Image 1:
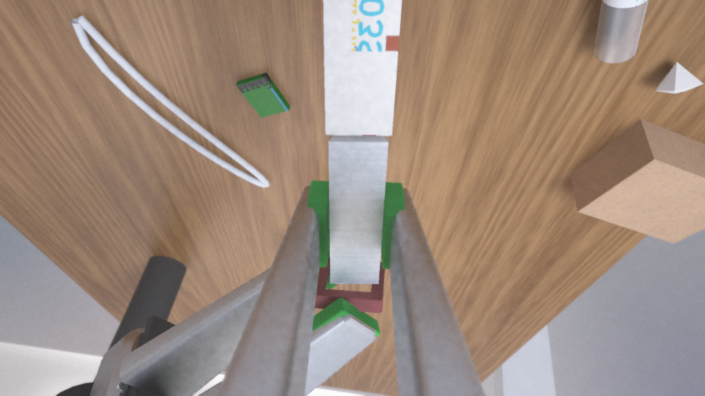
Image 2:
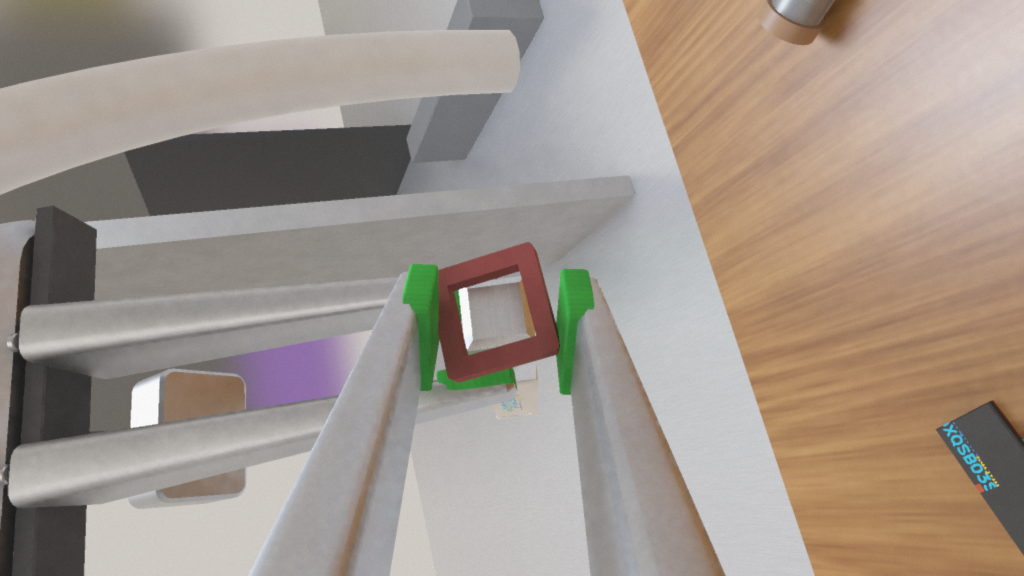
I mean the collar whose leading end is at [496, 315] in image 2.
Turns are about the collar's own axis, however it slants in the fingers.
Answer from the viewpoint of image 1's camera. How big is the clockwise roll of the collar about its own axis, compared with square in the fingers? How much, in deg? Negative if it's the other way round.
15.2
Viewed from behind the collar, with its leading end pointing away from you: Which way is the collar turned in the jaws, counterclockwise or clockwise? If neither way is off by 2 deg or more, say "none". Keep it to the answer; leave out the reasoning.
counterclockwise
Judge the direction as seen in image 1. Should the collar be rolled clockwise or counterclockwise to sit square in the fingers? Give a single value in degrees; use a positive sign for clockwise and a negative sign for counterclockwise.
-15.2
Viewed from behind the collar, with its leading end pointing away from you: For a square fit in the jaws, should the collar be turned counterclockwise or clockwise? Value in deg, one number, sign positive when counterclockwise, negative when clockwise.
-15.2
